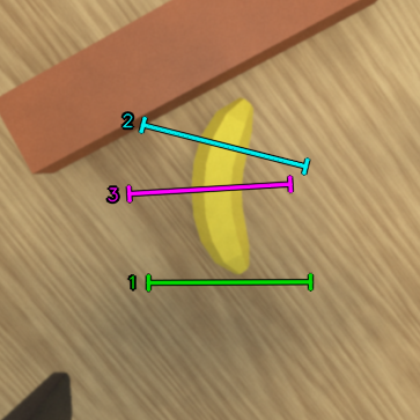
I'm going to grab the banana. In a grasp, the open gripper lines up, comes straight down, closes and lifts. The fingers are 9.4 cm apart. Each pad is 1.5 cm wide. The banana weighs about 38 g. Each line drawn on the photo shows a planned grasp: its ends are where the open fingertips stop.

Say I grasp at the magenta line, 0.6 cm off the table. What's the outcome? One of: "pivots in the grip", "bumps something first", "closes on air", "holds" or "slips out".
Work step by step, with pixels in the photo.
Open fingertips: (129, 193) and (290, 184)
Way in: clear.
The fingers overlap it by 1.8 cm from their tips.
Width at the pads: 2.8 cm
Once gripped, the pads press on it head-on.
Weight: about 38 g
Center of mass: (222, 189), 0.4 cm horizontally from the middle of where it's gripped
The pads can hold that.
Answer: holds
